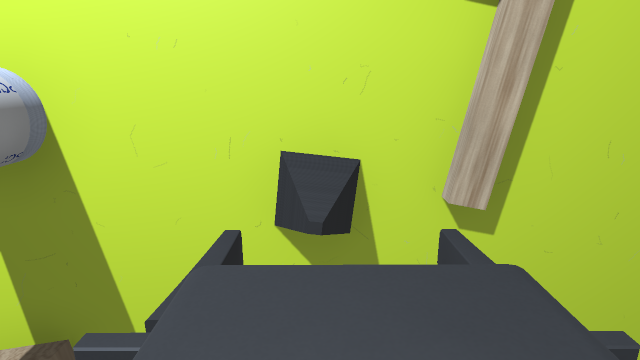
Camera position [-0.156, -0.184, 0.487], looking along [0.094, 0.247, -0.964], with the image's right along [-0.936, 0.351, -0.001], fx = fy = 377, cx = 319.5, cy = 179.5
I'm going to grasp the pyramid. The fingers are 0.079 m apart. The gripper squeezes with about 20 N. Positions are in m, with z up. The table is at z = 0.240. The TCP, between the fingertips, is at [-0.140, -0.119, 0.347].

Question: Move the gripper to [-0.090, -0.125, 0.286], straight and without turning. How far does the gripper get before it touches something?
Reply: About 0.070 m

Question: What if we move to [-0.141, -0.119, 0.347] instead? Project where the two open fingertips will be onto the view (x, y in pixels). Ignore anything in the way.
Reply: [244, 247] and [440, 246]

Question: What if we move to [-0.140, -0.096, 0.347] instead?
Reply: [264, 295] and [453, 294]
